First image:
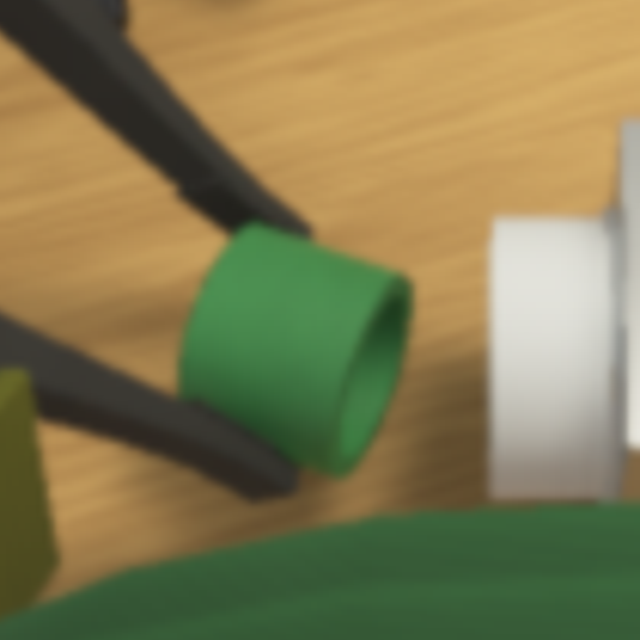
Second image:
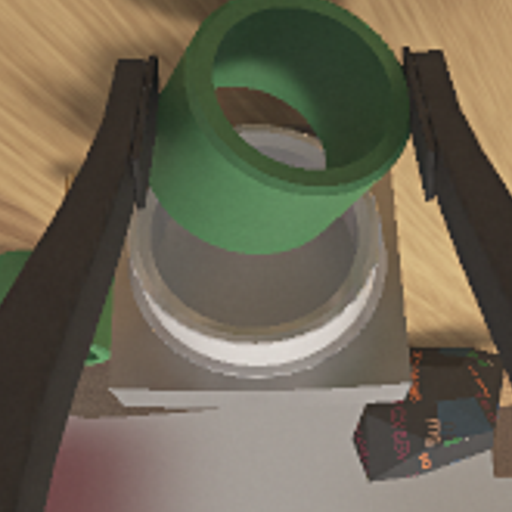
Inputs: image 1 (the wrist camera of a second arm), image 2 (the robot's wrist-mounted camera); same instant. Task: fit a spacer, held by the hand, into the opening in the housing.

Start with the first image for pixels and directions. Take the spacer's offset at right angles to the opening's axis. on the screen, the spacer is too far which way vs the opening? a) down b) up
a

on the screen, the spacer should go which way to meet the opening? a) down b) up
b

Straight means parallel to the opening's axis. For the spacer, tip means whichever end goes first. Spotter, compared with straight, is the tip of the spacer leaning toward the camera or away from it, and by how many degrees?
Toward the camera, 10°

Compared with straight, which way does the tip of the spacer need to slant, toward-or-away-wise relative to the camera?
Away from the camera

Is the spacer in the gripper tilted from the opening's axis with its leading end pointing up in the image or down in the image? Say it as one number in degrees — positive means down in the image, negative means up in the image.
17

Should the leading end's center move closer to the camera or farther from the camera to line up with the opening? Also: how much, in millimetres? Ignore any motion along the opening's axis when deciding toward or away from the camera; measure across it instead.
Closer, 6 mm
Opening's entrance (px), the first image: (490, 358)
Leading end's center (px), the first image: (374, 377)
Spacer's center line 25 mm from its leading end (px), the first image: (234, 329)
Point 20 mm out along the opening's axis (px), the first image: (364, 356)
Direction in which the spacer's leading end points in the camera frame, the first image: [0.94, 0.32, -0.16]
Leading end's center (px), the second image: (246, 157)
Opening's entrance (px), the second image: (253, 230)
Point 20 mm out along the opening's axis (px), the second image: (249, 190)
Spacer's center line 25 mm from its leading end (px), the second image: (300, 91)
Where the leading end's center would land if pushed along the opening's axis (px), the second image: (251, 197)
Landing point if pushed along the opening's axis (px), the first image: (490, 378)
